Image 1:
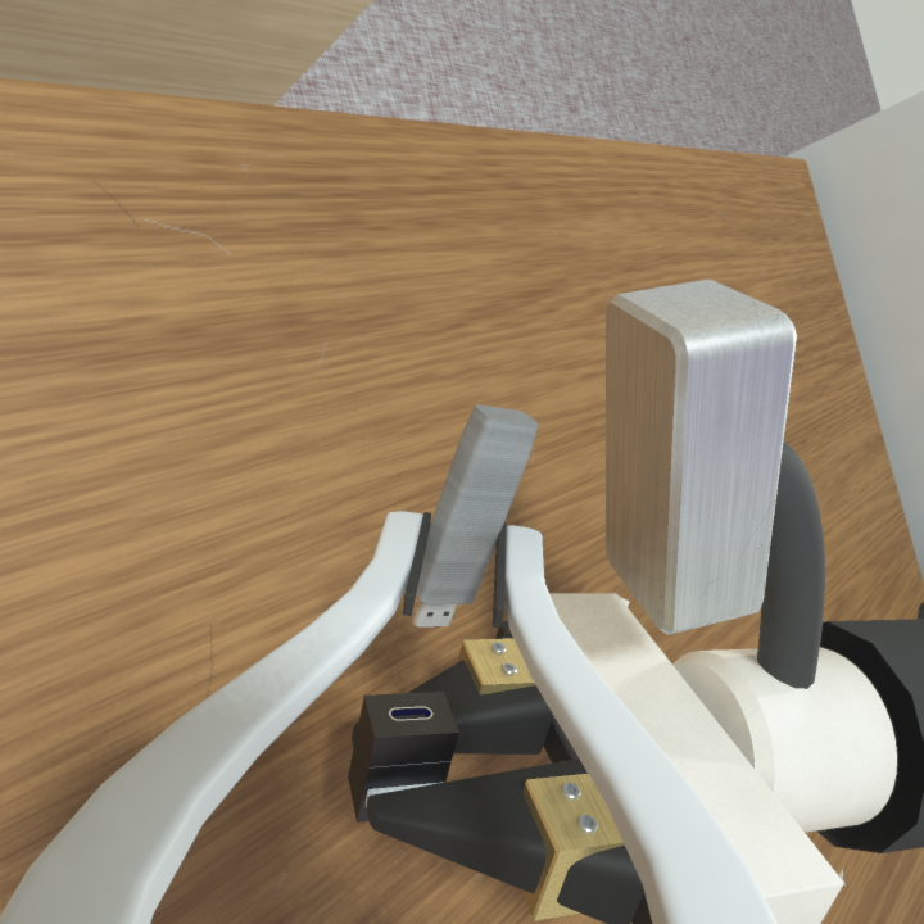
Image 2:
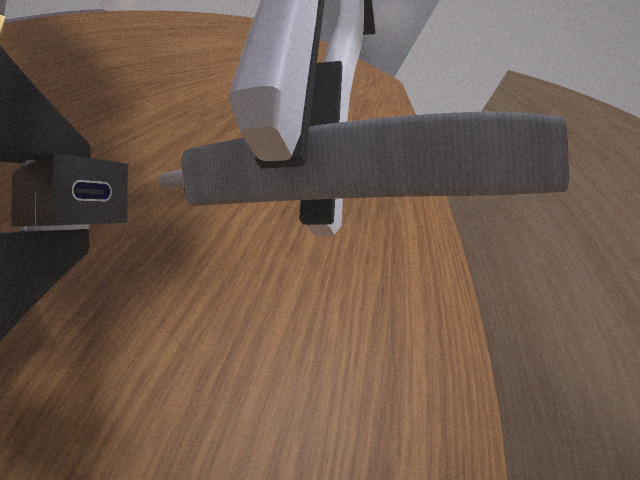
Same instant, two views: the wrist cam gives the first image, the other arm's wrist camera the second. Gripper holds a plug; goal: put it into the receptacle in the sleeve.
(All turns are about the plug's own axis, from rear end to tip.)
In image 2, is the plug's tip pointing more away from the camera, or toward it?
away

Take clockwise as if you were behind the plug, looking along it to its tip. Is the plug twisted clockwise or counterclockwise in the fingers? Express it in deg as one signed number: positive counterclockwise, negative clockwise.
31
